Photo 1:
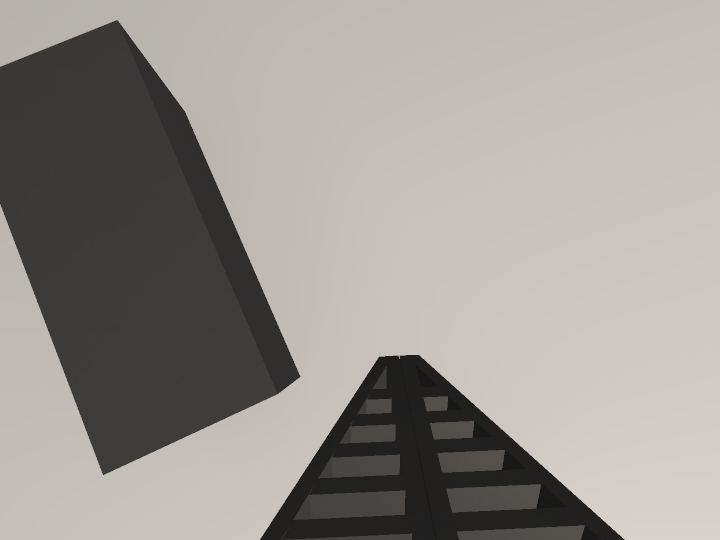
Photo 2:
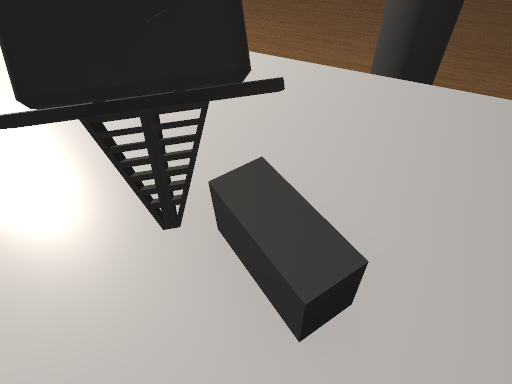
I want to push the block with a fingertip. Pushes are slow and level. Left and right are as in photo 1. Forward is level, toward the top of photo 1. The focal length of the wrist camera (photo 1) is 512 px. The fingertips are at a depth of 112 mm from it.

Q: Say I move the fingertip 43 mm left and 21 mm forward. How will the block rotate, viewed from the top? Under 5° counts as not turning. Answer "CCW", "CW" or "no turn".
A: CW

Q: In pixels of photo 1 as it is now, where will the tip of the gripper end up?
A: [202, 274]

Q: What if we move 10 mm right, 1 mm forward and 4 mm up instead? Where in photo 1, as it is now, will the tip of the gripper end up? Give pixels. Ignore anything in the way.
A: [449, 366]

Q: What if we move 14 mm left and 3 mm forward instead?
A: [334, 356]
